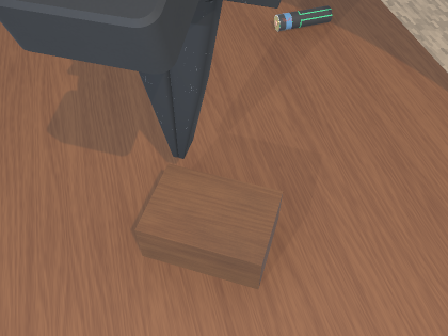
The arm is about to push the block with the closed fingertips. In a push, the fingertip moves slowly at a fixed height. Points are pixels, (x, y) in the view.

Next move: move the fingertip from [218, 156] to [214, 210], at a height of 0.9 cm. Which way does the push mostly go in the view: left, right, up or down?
down

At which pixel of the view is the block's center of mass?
[211, 224]

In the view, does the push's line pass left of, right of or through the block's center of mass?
Through it

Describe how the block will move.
It slides along with almost no turn.
